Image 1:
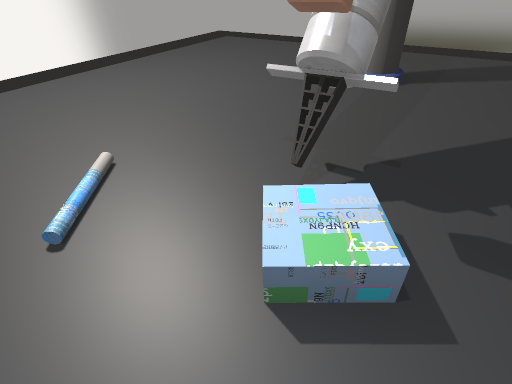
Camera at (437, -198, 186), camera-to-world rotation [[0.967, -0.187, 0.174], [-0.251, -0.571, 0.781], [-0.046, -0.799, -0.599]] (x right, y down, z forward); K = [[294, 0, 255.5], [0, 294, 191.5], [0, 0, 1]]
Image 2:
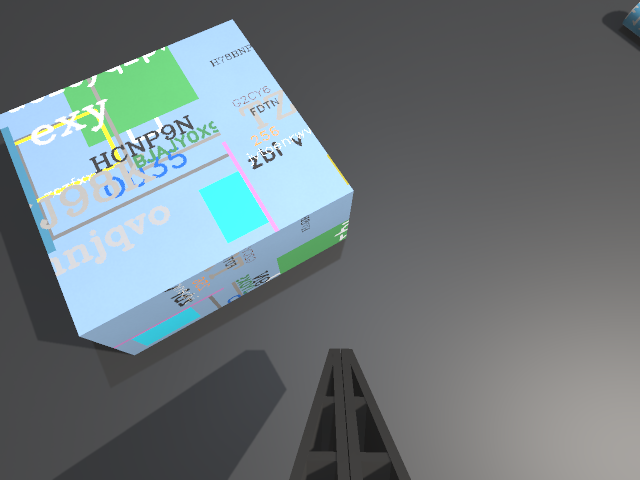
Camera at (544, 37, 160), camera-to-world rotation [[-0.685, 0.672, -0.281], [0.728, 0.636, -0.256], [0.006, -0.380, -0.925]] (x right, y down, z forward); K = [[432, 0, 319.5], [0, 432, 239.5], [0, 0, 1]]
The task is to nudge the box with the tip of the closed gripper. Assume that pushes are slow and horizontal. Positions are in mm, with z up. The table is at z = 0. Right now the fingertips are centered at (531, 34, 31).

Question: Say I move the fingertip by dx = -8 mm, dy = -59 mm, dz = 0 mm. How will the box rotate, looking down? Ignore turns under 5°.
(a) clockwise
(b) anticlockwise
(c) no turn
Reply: c
